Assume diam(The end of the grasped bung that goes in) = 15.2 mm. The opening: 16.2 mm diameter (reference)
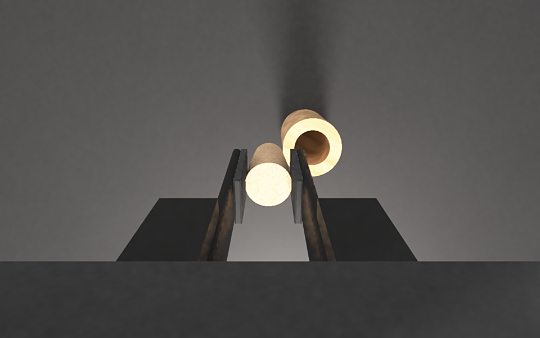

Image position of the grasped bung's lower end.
[268, 157]
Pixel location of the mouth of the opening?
[312, 147]
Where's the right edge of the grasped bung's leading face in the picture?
[283, 157]
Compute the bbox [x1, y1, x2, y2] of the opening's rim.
[294, 130, 330, 165]
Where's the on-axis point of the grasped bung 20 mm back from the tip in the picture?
[268, 173]
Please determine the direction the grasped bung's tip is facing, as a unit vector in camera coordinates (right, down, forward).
[0.00, -0.34, 0.94]
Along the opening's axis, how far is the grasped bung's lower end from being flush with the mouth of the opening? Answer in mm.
Hard to tell from nearly end-on: probably 1 to 19 mm. A look from the side would settle it.
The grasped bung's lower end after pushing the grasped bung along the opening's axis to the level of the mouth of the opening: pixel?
[269, 152]
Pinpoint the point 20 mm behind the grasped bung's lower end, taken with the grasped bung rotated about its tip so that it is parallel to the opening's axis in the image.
[268, 168]
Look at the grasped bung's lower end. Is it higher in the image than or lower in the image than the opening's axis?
Lower
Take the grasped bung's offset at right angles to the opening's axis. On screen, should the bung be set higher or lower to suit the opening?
higher
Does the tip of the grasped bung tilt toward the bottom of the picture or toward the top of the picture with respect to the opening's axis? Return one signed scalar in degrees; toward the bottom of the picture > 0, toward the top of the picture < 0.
-6
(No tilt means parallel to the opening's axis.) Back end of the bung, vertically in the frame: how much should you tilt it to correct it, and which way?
6°, up
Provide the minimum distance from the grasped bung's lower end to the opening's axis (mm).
19.5
